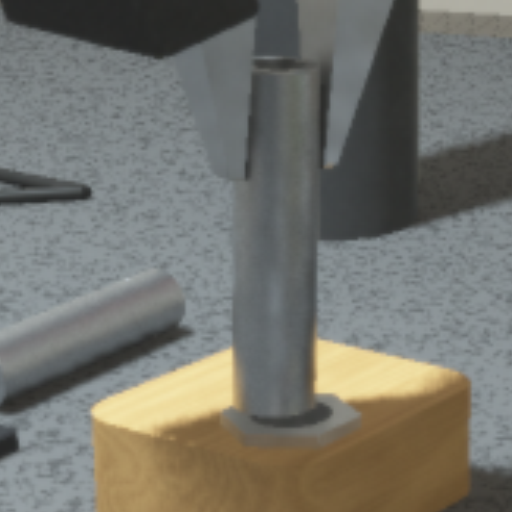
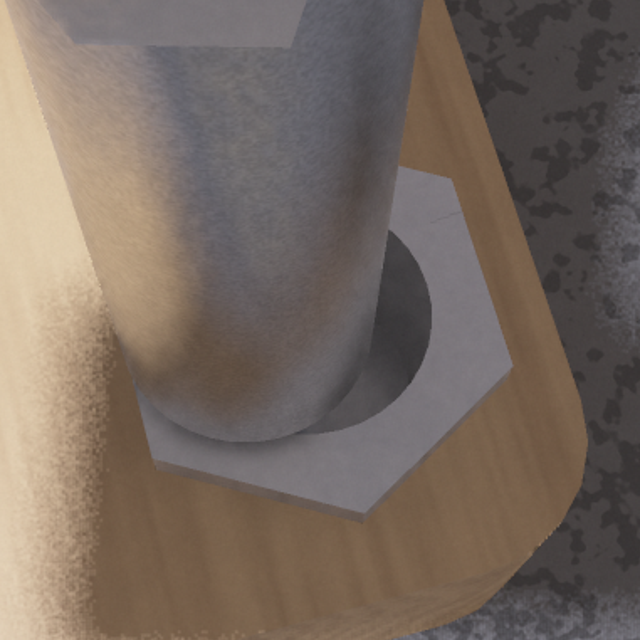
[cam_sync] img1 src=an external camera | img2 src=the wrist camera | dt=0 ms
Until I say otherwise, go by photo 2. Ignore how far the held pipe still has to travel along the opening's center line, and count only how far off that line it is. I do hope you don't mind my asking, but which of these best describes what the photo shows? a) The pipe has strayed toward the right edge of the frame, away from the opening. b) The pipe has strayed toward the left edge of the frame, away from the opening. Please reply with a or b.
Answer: b
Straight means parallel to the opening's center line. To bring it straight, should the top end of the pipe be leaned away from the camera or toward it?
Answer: Lean it 2 degrees toward the camera.
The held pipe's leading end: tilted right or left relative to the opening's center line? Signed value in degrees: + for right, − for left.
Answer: 0
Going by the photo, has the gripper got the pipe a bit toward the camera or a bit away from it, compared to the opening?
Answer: A bit toward the camera, 1.2 mm.
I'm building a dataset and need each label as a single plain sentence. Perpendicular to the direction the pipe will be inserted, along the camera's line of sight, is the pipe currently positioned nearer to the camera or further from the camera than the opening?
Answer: It is positioned nearer to the camera.
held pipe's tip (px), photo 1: (274, 403)
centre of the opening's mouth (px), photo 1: (290, 413)
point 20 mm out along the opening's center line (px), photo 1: (289, 339)
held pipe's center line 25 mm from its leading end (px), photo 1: (274, 310)
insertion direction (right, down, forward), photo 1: [-0.02, 0.96, 0.29]
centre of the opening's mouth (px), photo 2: (306, 313)
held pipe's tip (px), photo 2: (246, 321)
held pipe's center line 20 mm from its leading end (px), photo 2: (236, 207)
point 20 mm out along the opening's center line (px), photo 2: (309, 208)
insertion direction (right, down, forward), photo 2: [-0.02, 0.27, 0.96]
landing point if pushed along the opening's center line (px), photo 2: (246, 328)
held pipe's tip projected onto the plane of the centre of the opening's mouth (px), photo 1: (274, 408)
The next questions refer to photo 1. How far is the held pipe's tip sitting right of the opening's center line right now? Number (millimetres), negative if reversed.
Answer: -4.1
